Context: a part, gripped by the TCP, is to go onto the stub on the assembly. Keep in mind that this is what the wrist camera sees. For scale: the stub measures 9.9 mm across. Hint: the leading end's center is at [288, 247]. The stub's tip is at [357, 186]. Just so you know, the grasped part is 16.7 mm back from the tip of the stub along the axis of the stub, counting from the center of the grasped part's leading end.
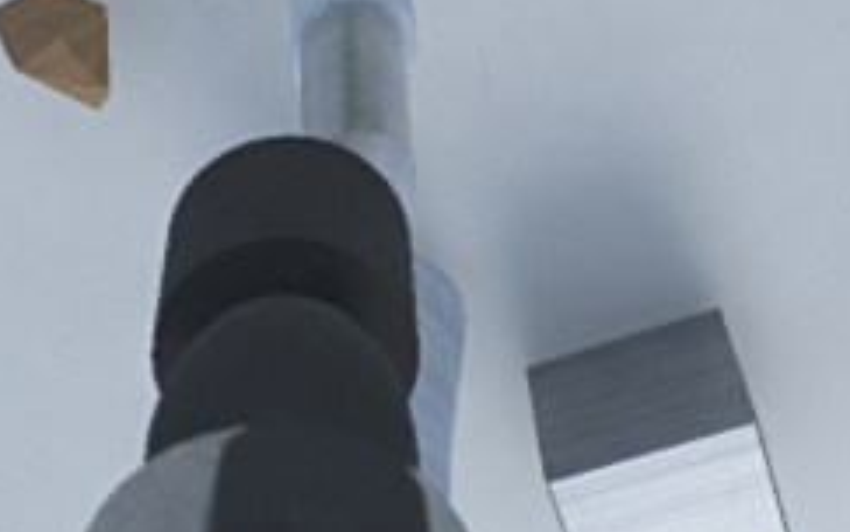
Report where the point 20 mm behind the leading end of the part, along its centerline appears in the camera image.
[284, 381]

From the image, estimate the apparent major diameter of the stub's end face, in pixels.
119 px

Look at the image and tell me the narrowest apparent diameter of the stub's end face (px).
109 px

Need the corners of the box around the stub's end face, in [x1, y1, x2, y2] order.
[298, 130, 416, 240]

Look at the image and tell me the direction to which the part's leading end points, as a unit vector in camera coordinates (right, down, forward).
[0.06, -0.58, 0.81]

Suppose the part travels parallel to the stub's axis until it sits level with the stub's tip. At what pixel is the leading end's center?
[291, 156]

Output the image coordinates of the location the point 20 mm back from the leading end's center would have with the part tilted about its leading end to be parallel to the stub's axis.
[284, 381]

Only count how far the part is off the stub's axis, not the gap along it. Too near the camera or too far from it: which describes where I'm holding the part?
Too near the camera.

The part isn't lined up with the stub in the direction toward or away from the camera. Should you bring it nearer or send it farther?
Farther

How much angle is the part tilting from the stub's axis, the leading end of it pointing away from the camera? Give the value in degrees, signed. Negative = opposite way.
0.0
